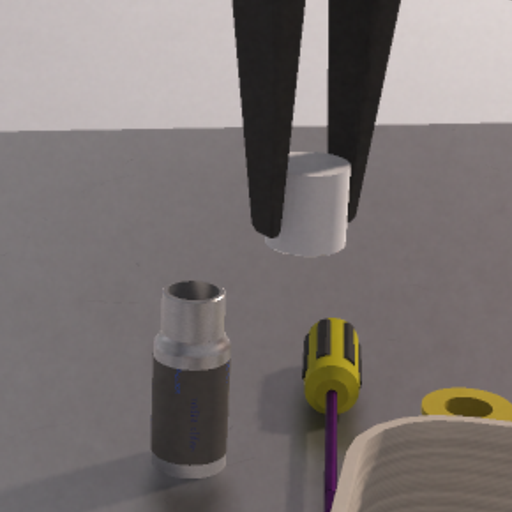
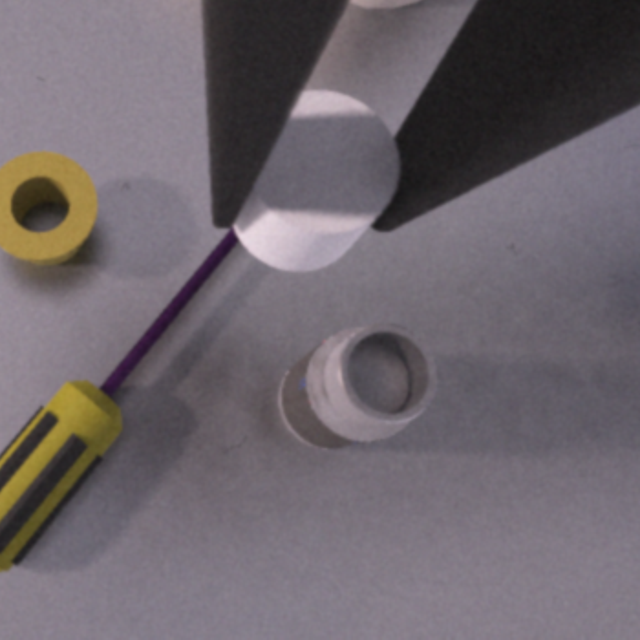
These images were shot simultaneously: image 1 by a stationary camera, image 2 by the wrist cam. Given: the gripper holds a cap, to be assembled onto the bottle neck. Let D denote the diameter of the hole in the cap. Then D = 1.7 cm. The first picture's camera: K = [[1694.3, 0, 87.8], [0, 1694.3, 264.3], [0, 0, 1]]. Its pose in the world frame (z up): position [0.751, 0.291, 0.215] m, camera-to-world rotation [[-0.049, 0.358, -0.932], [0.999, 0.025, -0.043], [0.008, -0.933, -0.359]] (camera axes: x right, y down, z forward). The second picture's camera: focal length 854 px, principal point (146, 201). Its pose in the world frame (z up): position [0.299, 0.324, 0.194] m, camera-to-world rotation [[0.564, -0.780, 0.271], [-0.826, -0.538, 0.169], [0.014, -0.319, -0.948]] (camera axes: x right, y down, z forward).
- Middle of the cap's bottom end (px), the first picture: (304, 242)
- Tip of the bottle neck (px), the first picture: (193, 290)
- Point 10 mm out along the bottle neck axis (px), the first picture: (195, 254)
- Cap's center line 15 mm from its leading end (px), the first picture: (308, 186)
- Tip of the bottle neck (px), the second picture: (388, 372)
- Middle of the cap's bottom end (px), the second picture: (294, 208)
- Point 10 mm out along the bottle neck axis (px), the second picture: (406, 363)
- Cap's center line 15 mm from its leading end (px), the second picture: (314, 175)
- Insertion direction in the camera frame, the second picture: [-0.01, 0.32, 0.95]
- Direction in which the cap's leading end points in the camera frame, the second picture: [-0.01, 0.32, 0.95]
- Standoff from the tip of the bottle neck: 17 mm
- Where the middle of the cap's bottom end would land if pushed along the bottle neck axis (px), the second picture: (277, 239)
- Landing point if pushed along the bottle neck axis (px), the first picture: (301, 306)
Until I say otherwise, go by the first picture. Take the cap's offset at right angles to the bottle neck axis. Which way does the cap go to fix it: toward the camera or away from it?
Away from the camera, 8 mm.
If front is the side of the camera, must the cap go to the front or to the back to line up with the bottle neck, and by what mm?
To the back, 8 mm.
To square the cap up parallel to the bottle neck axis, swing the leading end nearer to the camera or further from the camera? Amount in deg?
0.0 degrees
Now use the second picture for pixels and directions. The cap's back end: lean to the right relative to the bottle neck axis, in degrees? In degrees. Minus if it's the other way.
0.0
